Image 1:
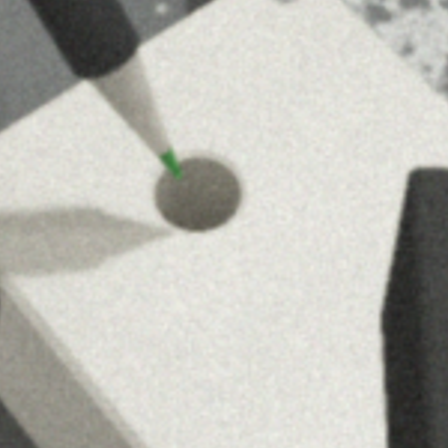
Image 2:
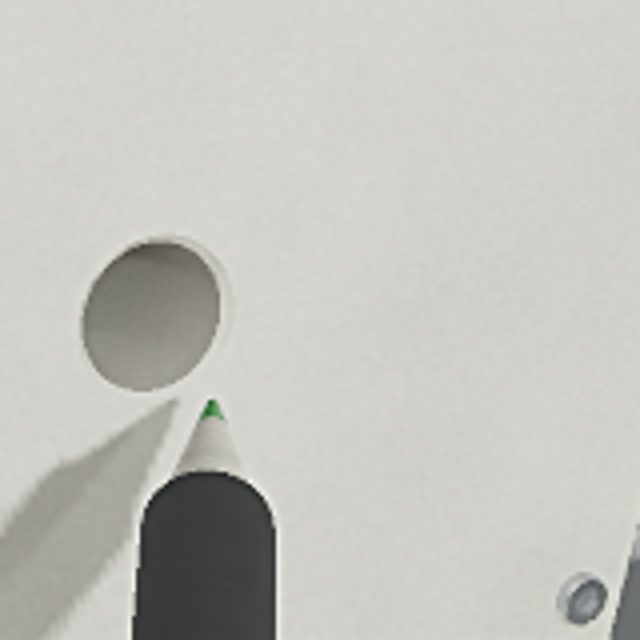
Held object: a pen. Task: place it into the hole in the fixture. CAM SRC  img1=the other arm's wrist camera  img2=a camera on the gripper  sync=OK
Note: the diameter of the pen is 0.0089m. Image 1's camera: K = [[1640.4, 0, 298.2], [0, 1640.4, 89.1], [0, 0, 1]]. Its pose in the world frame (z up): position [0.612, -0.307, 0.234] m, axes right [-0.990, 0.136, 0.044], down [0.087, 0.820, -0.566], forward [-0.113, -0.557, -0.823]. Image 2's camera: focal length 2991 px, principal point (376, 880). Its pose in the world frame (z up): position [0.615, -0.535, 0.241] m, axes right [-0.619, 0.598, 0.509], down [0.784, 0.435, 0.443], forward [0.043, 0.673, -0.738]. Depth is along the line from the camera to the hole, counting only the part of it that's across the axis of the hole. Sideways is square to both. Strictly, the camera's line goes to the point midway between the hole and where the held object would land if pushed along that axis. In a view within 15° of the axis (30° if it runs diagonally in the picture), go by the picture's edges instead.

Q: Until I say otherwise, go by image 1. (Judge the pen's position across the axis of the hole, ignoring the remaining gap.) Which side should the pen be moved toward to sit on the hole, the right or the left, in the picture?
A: right
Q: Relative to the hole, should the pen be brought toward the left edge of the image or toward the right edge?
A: It should be brought toward the right edge.
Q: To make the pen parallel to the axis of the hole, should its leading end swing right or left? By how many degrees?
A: 23.1° left
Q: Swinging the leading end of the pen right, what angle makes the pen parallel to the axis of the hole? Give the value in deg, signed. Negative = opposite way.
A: -23.1
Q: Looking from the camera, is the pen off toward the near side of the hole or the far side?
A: Near side
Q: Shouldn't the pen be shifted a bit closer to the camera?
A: No
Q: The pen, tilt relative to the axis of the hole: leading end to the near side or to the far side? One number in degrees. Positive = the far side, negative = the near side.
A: -17.9
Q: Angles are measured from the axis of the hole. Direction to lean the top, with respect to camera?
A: Toward the camera.
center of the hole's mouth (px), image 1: (197, 191)
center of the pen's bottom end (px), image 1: (179, 176)
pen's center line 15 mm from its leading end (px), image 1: (126, 88)
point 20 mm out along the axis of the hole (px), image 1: (196, 104)
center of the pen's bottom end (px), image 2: (212, 404)
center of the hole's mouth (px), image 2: (156, 320)
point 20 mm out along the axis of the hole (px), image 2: (289, 409)
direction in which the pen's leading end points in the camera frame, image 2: [-0.03, -0.54, 0.84]
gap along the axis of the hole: 8 mm
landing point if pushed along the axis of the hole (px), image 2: (159, 367)
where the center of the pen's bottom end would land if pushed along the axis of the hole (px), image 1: (180, 211)
